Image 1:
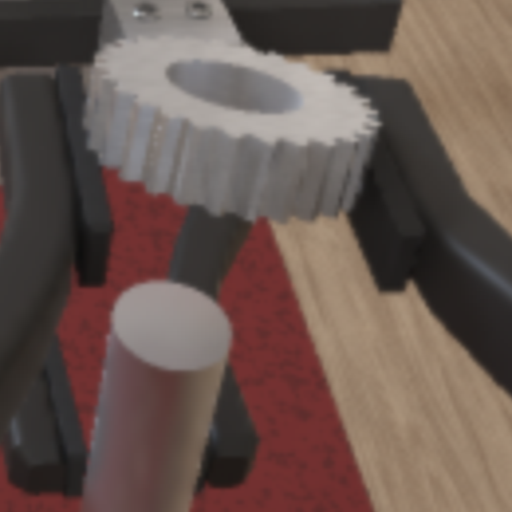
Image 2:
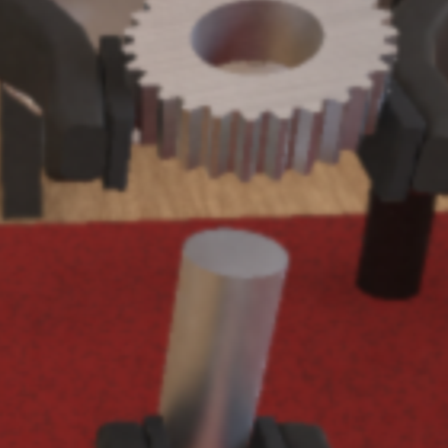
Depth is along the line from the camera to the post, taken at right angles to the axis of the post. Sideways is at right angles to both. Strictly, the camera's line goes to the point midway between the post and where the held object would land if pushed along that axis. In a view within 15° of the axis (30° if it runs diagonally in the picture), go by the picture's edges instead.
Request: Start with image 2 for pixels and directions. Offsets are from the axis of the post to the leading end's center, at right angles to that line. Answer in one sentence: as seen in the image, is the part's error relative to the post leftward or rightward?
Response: Its error is leftward.
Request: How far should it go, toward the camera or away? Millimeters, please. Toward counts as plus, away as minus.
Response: -3.8 mm
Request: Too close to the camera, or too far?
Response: Too close.
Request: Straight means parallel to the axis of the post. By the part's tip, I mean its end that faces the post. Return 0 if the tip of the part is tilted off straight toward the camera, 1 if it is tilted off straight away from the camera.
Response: 1
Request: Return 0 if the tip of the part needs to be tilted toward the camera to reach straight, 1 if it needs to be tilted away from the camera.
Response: 0
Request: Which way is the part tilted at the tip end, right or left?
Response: Right
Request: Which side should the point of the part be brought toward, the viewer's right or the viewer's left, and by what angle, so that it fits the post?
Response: The viewer's left, 3°
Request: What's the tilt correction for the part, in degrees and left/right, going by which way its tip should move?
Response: 3° left
